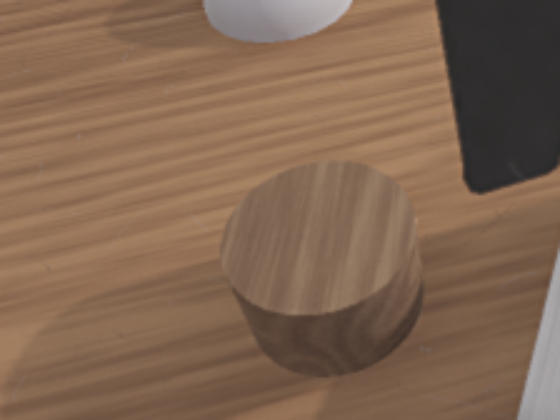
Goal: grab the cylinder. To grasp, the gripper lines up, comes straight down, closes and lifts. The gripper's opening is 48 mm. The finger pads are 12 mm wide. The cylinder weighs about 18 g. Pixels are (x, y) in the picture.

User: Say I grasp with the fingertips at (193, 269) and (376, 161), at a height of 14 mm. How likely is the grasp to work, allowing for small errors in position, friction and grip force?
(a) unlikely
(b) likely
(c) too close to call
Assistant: c
